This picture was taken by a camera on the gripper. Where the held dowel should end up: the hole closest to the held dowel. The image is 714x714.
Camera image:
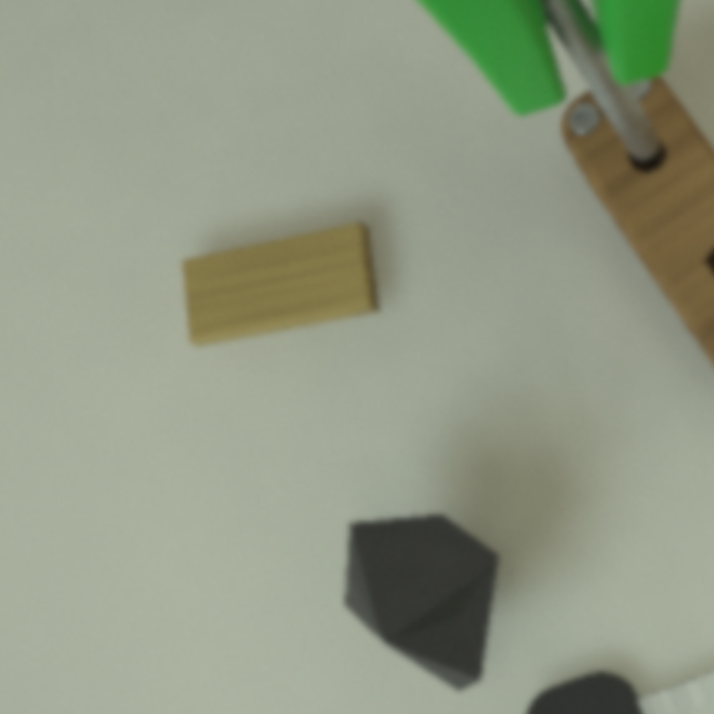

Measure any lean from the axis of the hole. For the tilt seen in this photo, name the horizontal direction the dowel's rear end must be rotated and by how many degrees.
Right, 4°
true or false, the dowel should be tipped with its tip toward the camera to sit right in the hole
false
